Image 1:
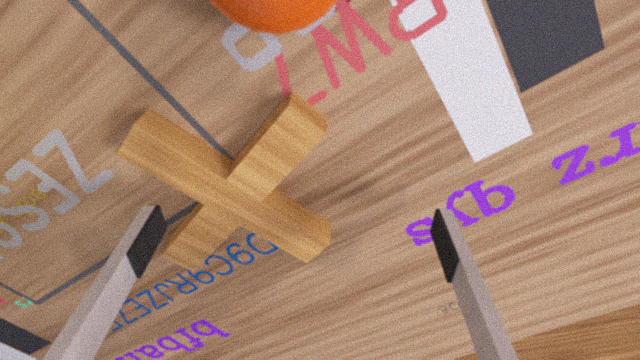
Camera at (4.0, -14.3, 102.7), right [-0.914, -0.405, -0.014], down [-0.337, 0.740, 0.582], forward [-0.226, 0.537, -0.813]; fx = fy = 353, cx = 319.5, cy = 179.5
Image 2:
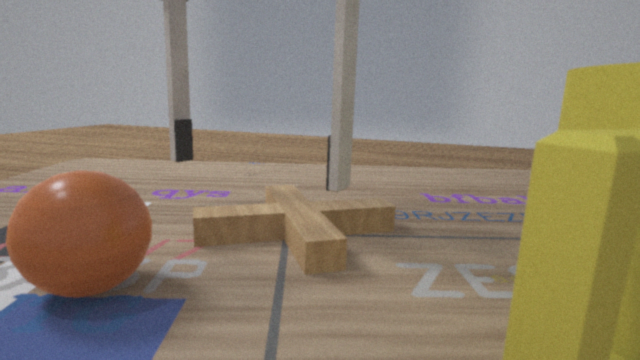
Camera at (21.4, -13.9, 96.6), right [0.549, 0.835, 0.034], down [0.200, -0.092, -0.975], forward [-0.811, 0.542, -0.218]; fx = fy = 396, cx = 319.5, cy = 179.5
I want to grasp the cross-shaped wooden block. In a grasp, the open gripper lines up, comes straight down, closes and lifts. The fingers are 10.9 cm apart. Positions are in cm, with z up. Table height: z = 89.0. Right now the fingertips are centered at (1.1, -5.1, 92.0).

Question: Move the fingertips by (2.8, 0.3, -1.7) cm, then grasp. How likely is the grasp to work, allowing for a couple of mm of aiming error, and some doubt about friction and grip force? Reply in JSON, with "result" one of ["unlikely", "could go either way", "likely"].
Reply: {"result": "could go either way"}

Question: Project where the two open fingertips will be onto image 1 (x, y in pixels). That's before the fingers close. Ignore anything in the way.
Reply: (111, 174) and (363, 177)

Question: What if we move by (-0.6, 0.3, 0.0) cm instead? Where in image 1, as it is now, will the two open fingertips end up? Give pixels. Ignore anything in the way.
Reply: (177, 225) and (440, 228)

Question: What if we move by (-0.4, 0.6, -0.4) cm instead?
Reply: (173, 223) and (428, 227)

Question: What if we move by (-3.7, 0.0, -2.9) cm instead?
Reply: (260, 200) and (479, 203)
